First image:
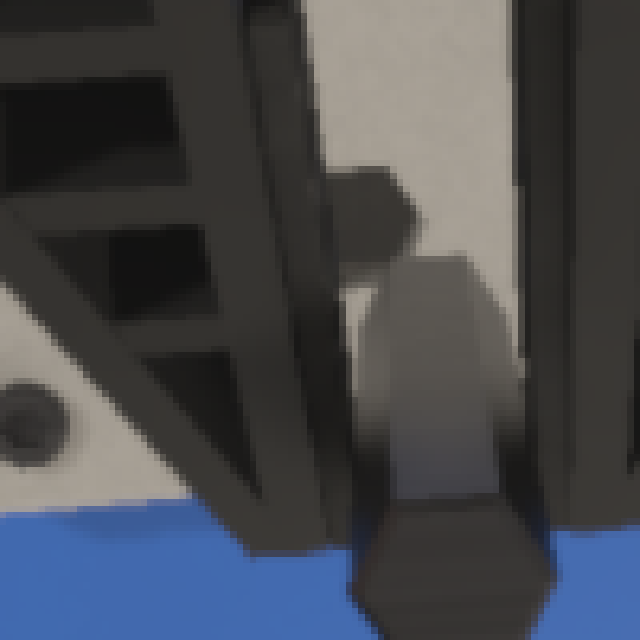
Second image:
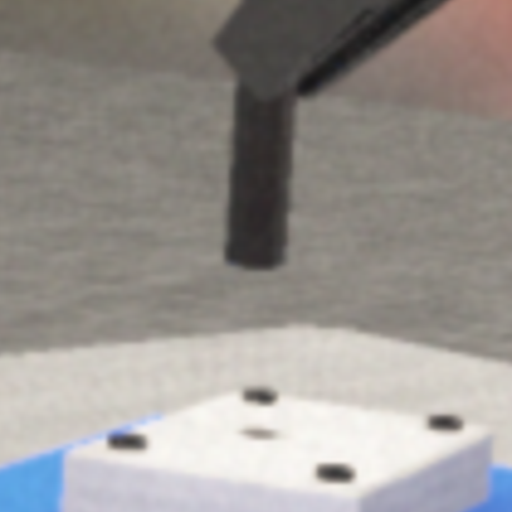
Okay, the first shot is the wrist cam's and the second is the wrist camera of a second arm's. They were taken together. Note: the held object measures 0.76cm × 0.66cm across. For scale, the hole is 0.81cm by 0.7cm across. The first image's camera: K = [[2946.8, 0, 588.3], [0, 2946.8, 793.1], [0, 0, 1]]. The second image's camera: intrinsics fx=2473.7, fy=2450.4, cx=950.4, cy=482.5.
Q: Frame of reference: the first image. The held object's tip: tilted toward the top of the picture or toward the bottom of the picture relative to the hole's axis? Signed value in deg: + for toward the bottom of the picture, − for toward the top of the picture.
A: 0

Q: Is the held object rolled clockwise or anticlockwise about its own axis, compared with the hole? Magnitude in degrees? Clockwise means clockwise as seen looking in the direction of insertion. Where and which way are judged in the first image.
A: 1° clockwise

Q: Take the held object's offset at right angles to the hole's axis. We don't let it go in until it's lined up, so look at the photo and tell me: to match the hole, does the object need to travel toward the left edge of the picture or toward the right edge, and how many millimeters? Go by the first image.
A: Toward the left edge, 3.9 mm

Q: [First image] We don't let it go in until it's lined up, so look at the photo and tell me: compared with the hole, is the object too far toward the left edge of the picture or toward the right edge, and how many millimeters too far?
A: Toward the right edge, 3.9 mm

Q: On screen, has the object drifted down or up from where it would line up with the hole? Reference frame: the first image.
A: Down

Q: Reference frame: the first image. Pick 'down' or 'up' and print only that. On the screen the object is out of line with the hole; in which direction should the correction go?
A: up
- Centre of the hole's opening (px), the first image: (358, 229)
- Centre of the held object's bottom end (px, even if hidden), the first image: (432, 319)
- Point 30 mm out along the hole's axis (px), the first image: (353, 331)
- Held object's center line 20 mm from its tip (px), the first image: (439, 406)
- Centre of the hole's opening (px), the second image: (264, 433)
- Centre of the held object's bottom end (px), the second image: (254, 267)
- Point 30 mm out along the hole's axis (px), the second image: (279, 209)
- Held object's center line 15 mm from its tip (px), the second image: (262, 151)
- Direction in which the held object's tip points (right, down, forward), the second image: [-0.12, 0.97, 0.20]
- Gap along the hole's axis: 22.6 mm
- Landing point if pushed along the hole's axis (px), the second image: (243, 437)
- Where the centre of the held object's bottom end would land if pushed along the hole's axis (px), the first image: (426, 243)

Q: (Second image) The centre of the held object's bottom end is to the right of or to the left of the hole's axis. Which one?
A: Left

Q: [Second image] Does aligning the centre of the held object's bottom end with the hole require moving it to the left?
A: No
